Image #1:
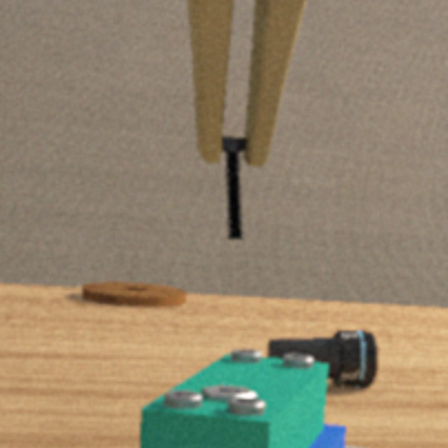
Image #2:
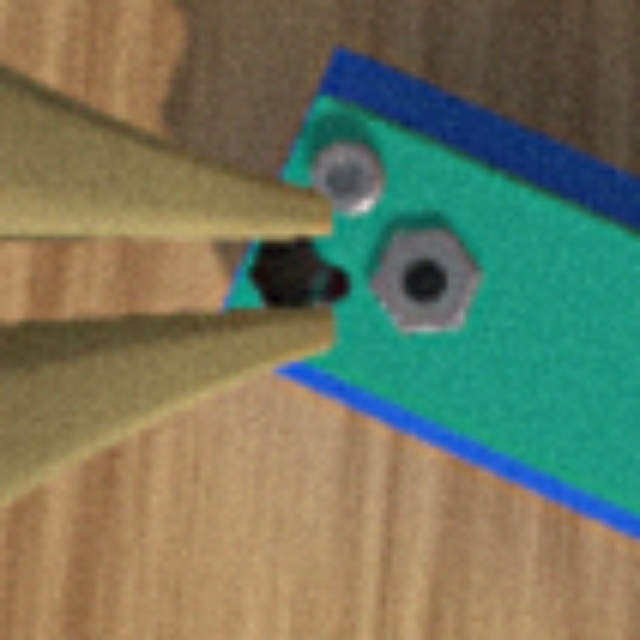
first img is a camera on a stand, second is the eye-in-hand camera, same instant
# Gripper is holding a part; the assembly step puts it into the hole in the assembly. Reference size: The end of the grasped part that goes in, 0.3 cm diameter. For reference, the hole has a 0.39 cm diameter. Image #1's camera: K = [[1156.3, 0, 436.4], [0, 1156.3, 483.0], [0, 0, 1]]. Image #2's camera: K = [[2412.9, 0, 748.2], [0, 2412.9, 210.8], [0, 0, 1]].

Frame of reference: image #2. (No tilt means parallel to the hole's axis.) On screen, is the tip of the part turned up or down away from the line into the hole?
down

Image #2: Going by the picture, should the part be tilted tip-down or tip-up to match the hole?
tip-up

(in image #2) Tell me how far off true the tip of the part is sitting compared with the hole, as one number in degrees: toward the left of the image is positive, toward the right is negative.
3°

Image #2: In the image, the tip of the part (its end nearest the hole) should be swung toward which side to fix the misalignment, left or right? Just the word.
right

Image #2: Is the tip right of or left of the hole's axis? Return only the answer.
Left

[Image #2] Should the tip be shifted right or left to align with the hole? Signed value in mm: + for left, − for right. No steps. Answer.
-1.0

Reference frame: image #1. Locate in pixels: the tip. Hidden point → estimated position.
[235, 238]

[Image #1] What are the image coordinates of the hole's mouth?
[228, 390]

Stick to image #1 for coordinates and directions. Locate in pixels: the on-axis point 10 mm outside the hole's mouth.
[230, 333]

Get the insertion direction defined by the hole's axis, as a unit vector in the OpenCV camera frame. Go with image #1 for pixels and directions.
[-0.09, 0.96, 0.28]

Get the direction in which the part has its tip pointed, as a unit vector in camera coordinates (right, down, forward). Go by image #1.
[0.00, 0.97, 0.25]

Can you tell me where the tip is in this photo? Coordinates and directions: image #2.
[332, 284]

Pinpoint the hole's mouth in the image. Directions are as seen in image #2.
[423, 281]

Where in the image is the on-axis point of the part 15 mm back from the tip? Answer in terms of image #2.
[288, 272]

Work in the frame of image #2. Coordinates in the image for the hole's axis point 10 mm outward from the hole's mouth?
[396, 282]

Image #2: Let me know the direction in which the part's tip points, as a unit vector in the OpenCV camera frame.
[0.03, 0.09, 1.00]

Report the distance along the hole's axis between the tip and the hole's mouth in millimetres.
26.2 mm

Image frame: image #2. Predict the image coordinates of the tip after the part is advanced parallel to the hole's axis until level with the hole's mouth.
[412, 280]

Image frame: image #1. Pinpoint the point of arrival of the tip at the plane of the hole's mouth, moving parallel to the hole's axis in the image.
[229, 391]
